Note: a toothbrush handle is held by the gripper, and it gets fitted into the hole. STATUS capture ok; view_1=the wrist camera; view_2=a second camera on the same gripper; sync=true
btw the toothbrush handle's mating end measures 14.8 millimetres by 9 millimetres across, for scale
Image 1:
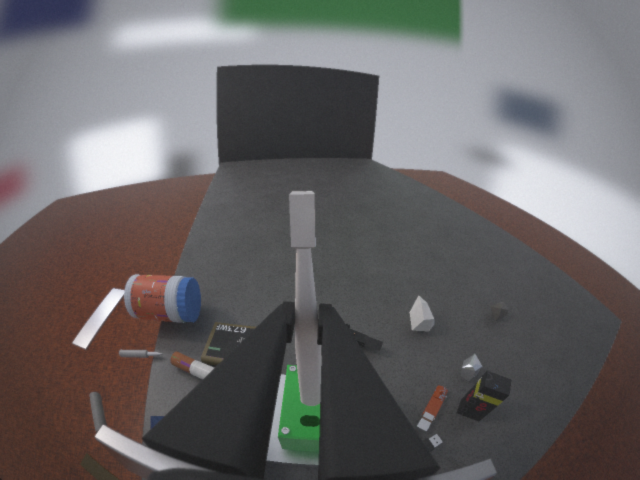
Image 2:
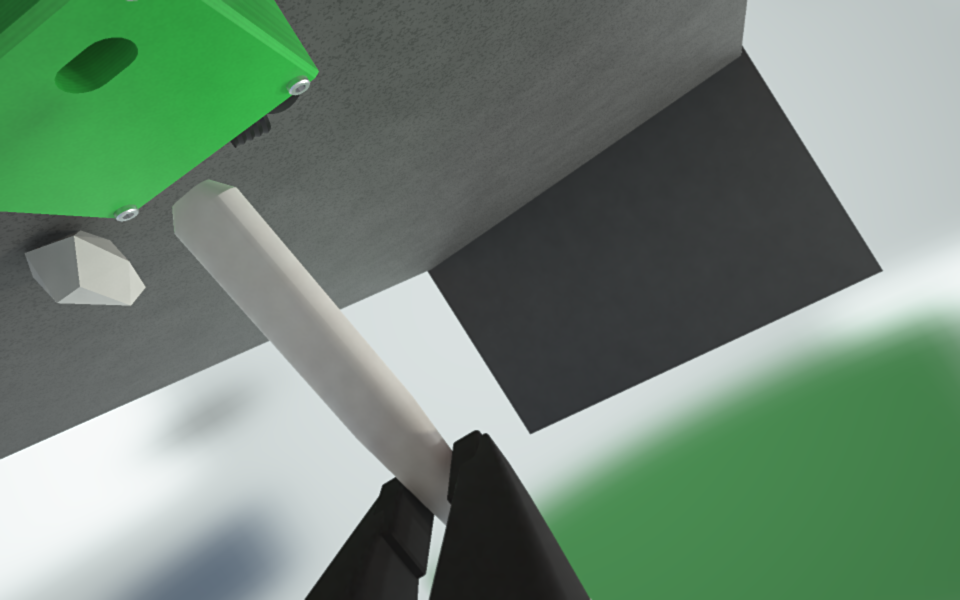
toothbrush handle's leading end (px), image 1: [311, 402]
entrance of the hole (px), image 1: [310, 420]
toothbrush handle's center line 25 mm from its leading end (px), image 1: [310, 381]
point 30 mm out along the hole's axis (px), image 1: [310, 407]
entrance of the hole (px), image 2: [97, 66]
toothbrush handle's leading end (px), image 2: [191, 193]
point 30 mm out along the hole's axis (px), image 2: [186, 207]
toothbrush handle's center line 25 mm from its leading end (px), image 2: [279, 296]
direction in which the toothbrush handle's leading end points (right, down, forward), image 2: [-0.60, -0.77, -0.20]
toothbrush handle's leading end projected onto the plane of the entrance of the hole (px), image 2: [116, 75]
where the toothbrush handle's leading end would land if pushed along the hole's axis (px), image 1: [311, 415]

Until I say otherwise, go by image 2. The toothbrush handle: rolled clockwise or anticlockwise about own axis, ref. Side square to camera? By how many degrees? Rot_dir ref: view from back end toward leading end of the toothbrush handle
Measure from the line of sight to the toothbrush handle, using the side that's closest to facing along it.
26 degrees anticlockwise

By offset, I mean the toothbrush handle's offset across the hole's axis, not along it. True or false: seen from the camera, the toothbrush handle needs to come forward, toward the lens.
True

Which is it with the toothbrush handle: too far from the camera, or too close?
Too far from the camera, 4.7 mm.

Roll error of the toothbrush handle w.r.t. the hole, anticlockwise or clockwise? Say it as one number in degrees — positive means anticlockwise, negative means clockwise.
2

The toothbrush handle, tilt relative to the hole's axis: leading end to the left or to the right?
left

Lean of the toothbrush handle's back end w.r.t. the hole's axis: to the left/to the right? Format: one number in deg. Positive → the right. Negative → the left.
9

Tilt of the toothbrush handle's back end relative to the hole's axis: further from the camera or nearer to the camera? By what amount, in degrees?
9 degrees further

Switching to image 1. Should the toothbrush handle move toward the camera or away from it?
toward

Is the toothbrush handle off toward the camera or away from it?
away
